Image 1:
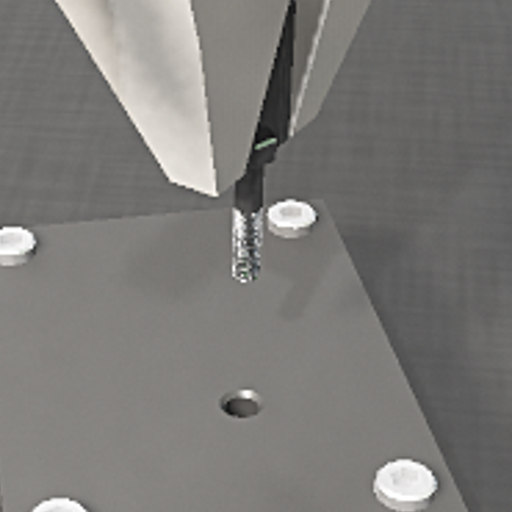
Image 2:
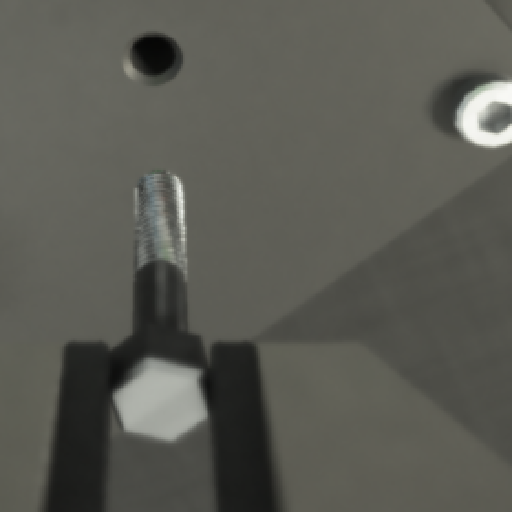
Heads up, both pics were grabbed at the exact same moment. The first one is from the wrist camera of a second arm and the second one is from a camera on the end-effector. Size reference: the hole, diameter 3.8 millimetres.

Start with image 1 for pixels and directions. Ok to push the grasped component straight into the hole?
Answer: Yes. It's lined up and straight, so slide it straight in.

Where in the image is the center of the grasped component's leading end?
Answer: [245, 274]

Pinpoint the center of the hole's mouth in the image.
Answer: [242, 403]

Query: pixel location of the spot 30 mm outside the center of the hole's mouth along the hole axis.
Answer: [248, 172]

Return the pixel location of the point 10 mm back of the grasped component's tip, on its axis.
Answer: [248, 193]

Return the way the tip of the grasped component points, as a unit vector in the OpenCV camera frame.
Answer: [0.02, 0.81, 0.58]

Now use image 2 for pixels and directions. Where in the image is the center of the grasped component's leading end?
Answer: [159, 188]

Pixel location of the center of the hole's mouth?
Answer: [152, 59]

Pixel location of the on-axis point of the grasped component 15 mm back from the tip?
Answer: [160, 373]

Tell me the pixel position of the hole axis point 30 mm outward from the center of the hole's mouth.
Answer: [156, 335]

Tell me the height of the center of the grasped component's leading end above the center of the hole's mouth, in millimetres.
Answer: 18 mm

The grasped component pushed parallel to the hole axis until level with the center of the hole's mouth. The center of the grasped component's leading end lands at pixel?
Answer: [156, 57]

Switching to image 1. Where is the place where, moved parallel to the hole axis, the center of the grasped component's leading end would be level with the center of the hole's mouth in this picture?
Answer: [241, 405]

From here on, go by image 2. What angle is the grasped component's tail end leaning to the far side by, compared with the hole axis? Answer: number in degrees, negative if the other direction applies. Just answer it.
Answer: 0

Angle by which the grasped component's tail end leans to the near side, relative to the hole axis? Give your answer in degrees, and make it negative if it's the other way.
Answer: 0
